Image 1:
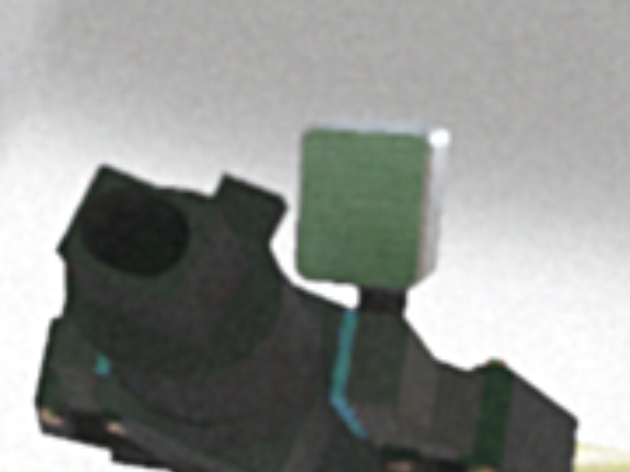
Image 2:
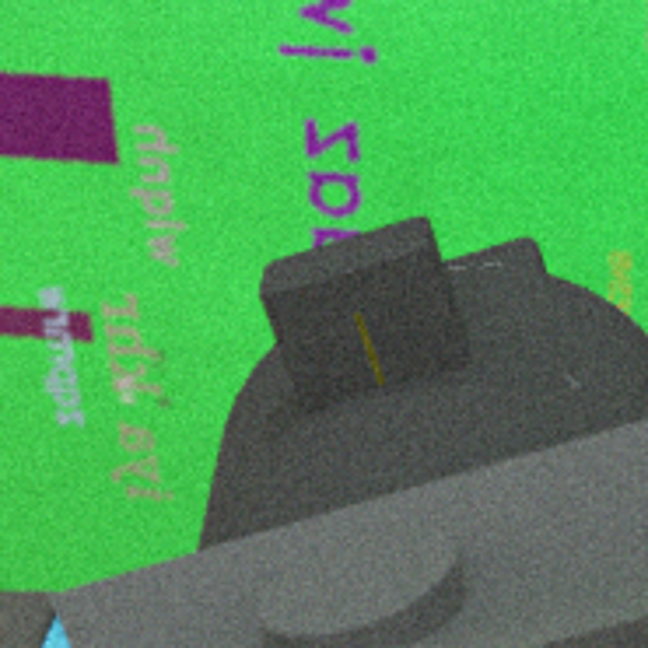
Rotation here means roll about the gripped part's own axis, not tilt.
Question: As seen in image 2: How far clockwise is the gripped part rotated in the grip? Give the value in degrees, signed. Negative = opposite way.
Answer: -16.9

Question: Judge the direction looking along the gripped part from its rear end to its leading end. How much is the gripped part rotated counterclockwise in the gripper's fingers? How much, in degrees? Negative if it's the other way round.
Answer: 16.9

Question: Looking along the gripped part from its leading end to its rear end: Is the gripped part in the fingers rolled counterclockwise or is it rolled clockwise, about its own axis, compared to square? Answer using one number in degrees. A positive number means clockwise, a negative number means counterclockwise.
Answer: 16.9

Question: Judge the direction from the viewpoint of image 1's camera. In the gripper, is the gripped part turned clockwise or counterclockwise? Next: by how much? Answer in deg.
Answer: 16.9 deg clockwise
